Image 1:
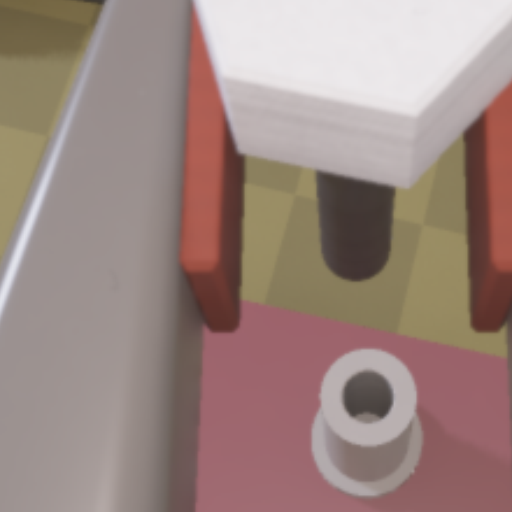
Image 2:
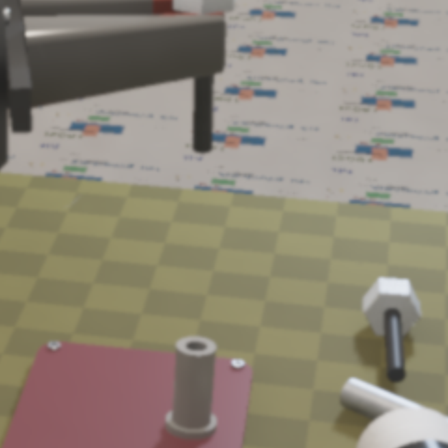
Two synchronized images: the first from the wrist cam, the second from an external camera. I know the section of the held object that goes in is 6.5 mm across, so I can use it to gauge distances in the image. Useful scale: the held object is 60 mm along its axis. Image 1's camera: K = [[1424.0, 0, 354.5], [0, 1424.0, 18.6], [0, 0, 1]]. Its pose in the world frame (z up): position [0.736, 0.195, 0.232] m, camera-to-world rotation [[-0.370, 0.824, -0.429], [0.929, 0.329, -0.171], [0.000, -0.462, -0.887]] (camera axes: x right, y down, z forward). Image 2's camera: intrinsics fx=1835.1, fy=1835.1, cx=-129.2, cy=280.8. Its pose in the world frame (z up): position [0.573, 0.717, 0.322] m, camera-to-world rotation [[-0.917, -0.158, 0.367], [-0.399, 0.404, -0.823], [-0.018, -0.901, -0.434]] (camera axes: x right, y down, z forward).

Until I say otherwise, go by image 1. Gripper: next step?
Tilt the held object's rear end 2 deg up in the image, pivoting on its tip. Move the held object 1.8 mm right and 1.8 mm up in the image. Then push it straight in.

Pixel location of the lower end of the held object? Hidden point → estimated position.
(355, 248)

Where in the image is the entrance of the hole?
(368, 396)

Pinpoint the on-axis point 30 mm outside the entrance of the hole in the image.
(370, 339)

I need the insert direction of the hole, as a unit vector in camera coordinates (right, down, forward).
[0.00, 0.46, 0.89]

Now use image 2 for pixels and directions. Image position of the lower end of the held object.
(202, 150)

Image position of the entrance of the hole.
(196, 345)

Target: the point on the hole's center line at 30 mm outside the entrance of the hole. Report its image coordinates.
(201, 264)

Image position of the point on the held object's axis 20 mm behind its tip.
(203, 90)

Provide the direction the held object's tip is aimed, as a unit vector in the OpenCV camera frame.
[0.06, 0.90, 0.43]

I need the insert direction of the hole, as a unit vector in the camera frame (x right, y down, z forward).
[0.02, 0.90, 0.43]

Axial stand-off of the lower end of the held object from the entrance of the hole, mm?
69.1 mm

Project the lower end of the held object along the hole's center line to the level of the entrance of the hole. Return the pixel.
(190, 343)

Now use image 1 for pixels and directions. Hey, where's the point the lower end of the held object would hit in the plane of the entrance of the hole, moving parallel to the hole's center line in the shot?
(355, 410)

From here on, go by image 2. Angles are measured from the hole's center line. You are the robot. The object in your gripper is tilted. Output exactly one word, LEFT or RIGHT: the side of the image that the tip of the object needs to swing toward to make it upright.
LEFT

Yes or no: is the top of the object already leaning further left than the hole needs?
yes

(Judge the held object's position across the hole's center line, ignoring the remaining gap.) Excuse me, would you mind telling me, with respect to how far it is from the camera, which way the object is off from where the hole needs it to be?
Too far from the camera

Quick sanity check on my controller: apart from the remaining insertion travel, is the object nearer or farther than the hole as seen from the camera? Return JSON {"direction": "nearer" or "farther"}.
{"direction": "farther"}

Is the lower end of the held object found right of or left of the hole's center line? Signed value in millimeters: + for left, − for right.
2.1

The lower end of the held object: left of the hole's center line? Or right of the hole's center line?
left
